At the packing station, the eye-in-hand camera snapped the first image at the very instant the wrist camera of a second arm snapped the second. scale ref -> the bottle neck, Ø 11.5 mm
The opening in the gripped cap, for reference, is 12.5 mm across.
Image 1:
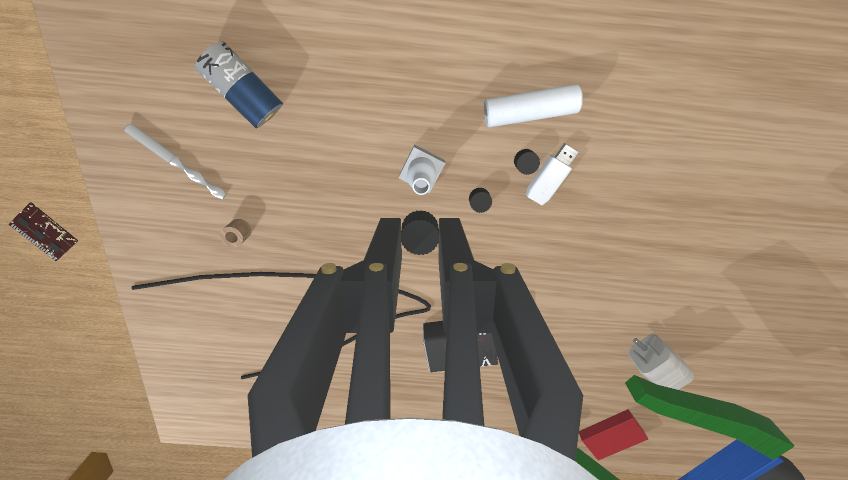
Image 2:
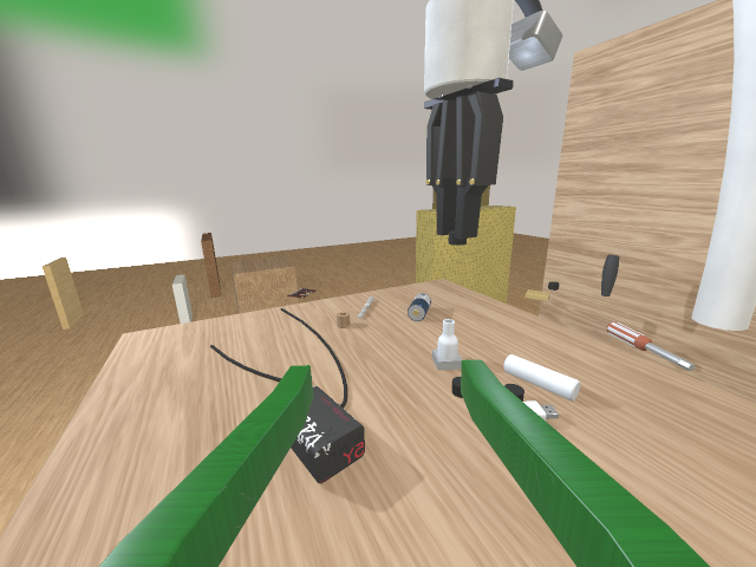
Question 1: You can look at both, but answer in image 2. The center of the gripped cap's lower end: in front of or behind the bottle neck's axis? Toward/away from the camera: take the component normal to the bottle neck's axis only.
behind

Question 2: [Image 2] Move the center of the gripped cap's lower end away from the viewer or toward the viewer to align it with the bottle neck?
toward

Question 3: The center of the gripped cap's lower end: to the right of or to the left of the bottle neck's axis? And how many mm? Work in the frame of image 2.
4.3 mm right

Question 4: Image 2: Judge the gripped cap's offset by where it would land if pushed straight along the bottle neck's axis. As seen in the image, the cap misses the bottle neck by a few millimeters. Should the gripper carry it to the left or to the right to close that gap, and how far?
To the left, 4.3 mm
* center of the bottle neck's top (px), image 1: (421, 186)
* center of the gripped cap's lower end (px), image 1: (420, 227)
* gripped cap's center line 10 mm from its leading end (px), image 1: (419, 236)
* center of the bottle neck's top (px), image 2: (448, 321)
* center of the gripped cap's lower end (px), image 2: (457, 243)
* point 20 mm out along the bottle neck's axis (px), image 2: (449, 303)
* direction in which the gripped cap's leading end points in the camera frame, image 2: [0.02, 0.95, 0.30]
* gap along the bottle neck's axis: 80.2 mm
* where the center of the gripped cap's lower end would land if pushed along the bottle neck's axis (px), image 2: (453, 320)
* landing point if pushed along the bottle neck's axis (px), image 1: (422, 178)
